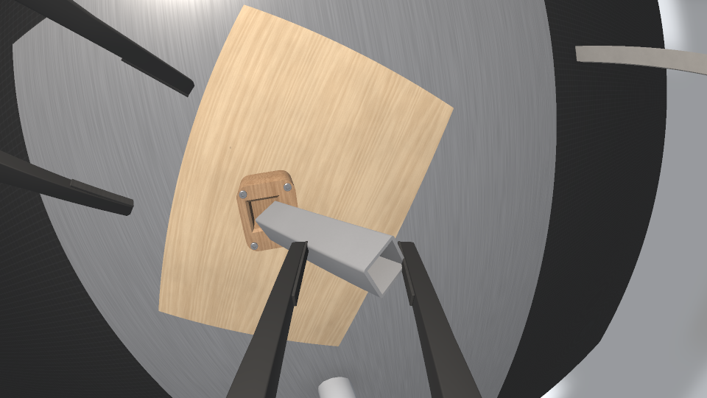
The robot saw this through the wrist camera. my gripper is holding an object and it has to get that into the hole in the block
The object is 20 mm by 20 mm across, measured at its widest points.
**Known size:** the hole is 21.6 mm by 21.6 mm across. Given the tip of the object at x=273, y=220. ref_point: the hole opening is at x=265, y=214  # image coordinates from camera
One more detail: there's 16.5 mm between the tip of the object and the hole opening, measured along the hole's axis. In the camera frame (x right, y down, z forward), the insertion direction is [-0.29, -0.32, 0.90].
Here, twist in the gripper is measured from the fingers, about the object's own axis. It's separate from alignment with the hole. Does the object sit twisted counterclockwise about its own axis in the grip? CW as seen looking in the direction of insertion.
Yes
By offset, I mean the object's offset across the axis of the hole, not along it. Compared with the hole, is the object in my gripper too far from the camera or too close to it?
It's too close to the camera.
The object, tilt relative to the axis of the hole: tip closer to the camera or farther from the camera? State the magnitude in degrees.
Farther, 8 degrees
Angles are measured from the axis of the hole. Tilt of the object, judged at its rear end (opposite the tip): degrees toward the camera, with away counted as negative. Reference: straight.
8°
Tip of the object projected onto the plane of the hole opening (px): x=272, y=211
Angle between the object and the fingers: 44 degrees
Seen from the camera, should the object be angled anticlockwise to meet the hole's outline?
No
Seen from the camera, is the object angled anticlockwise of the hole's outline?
Yes
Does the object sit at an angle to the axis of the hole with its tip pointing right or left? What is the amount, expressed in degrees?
Left, 25 degrees
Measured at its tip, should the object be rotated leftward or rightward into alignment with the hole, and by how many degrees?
Rightward, 25°
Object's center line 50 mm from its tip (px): x=315, y=238
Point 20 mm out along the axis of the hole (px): x=265, y=225
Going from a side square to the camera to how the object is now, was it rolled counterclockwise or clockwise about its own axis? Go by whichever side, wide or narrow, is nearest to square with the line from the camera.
Clockwise
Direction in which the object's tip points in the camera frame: [-0.67, -0.14, 0.73]
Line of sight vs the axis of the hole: 21 degrees
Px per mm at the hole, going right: 1.3
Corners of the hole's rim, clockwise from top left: x=248, y=203, x=277, y=198, x=282, y=225, x=254, y=230
